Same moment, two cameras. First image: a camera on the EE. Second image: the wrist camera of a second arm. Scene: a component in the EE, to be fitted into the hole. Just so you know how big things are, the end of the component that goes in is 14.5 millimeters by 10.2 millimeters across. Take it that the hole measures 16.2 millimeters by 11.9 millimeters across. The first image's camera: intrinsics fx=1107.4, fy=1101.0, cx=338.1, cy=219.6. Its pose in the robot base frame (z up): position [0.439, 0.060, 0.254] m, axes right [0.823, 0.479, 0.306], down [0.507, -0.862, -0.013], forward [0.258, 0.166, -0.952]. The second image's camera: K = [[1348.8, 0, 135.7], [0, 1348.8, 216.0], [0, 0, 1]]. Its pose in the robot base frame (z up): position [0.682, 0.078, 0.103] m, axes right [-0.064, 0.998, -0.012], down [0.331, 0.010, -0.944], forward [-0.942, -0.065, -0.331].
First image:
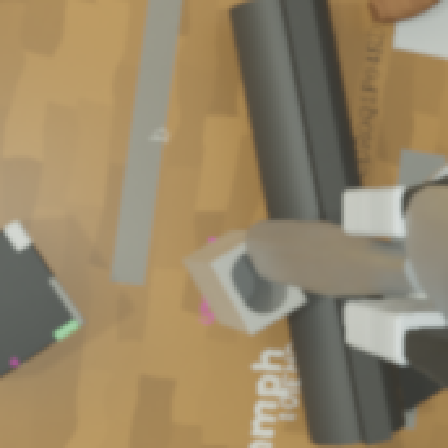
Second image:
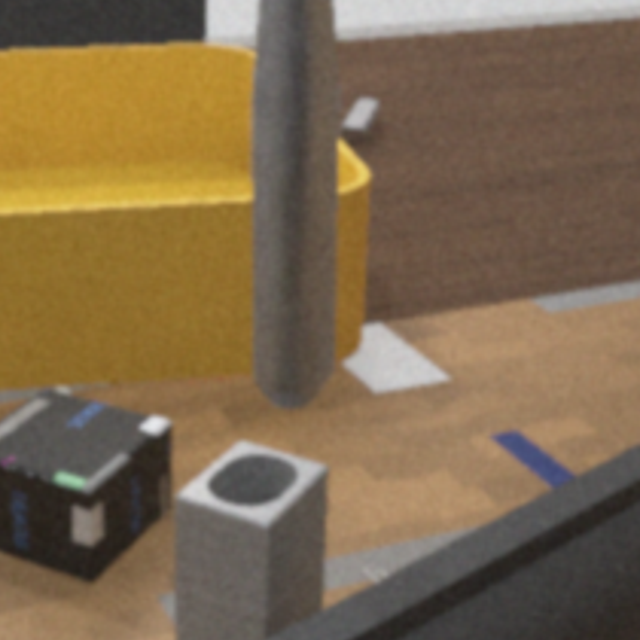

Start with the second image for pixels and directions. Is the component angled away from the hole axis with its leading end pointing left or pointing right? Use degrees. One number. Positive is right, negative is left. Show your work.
Leading end at (294, 396)
50 mm back along its center line: (295, 78)
If it were straight, that would be at (303, 77)
The difference has a component of 8.0 px left
At about 7.14 px/mm, that's 8.0 / 7.14 = 1.1 mm
Its back end leans asin(1.1 / 50) = 1° that way, so its leading end points right
Answer: 1
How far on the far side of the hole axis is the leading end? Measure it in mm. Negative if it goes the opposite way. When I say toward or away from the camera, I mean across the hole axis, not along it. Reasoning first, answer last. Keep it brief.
The second image: leading end at (294, 396), hole at (253, 479)
The first image: leading end at (267, 250), hole at (259, 282)
Let g be the gap along the axis, d the offset away from the second image's camera, and s the offset to the right in the second image
s ≈ 6.0 mm
In the second image it looks 12.7 mm out along the axis: 0.86 g + 0.5 d - 0.01 s = 12.7
In the first image it looks 0.3 mm out along the axis: 0.24 g - 0.9 d + 0.37 s = 0.3
Solving: g = 11.8 mm, d = 5.3 mm
Answer: 5.3
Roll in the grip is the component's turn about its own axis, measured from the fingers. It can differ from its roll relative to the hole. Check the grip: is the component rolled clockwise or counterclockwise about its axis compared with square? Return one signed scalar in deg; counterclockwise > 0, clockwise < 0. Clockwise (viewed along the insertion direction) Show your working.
Across its leading end, its midline runs from (277, 391) to (312, 401)
Square in the fingers, that would run from (283, 388) to (305, 404)
So it's rolled about 26° counterclockwise
Answer: 26
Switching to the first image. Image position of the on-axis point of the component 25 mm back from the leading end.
(295, 254)
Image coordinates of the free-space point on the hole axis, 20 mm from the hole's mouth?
(281, 285)
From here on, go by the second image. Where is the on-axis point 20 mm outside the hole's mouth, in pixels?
(255, 360)
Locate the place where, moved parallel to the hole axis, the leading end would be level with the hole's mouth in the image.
(292, 463)
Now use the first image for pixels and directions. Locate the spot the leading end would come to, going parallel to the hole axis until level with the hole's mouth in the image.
(254, 249)
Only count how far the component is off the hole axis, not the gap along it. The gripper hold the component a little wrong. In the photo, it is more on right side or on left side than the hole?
Left side
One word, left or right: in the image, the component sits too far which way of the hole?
left
